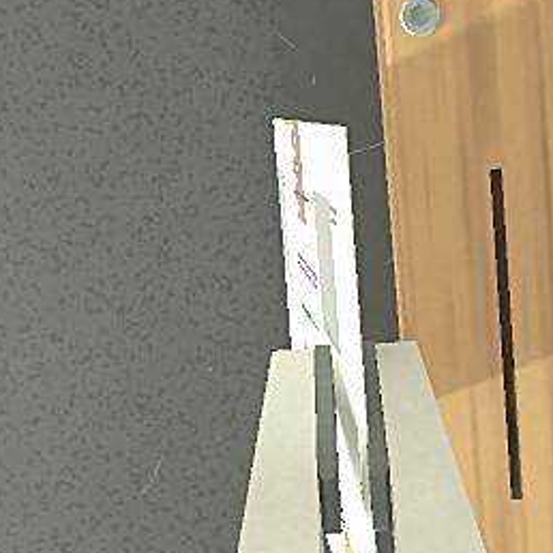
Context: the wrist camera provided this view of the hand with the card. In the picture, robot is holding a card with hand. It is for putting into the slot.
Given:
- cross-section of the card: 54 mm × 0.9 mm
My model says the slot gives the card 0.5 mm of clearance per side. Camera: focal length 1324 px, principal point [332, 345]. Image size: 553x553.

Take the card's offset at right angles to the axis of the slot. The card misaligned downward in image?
No
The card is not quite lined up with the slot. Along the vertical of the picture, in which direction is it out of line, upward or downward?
Upward
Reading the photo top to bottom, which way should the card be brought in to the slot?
Toward the bottom
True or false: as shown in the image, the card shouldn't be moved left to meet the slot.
True
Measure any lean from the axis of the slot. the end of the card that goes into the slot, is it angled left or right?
left
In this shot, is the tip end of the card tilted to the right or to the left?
It's tilted to the left.
